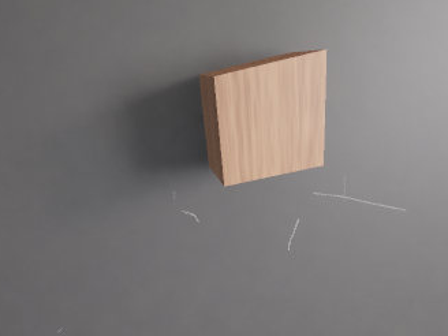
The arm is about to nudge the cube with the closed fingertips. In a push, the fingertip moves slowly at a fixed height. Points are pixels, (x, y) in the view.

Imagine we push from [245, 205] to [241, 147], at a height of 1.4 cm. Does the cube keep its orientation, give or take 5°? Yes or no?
No
